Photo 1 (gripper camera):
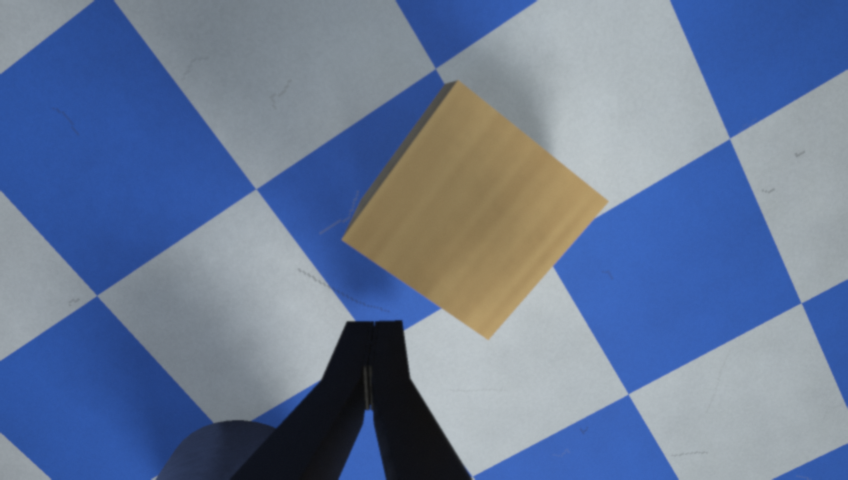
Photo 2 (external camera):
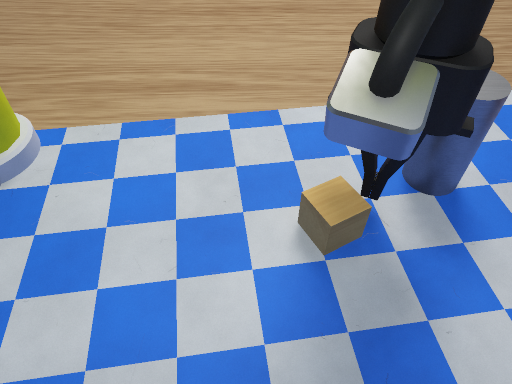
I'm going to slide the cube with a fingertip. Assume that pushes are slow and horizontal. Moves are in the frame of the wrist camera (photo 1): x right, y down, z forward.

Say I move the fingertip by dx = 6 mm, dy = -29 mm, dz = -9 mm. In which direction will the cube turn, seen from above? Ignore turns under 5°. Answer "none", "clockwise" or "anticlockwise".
clockwise

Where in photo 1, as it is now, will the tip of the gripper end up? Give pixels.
[398, 217]
